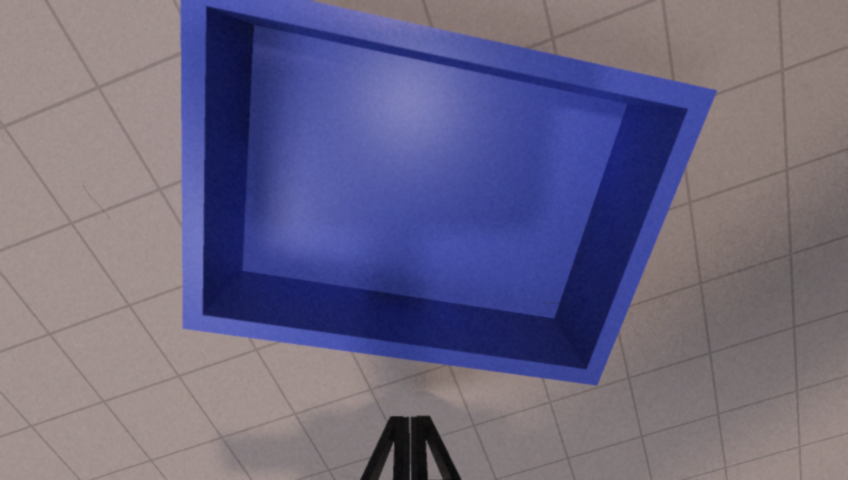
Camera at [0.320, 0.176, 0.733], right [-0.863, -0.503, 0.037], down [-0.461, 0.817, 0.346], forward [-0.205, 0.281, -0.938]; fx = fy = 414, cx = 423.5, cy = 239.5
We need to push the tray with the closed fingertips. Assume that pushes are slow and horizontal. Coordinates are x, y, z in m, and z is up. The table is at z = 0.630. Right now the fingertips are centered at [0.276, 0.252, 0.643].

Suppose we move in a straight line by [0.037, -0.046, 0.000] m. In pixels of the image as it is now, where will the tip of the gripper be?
[366, 223]

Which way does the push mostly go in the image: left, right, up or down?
up

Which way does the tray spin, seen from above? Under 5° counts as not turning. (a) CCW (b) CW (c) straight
b

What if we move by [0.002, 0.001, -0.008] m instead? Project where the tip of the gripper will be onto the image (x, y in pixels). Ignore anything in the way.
[401, 403]
